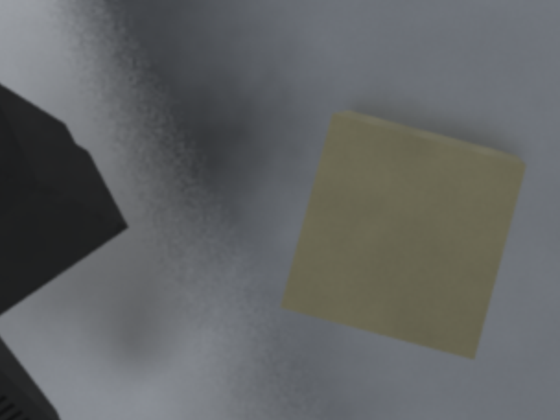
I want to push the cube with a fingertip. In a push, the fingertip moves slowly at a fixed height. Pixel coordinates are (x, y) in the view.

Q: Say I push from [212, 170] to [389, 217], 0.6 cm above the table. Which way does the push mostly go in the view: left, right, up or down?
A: right

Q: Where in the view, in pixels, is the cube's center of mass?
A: [406, 226]

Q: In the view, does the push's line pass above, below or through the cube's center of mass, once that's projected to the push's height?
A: Through it

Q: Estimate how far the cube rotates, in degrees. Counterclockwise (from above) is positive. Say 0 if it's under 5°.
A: 0
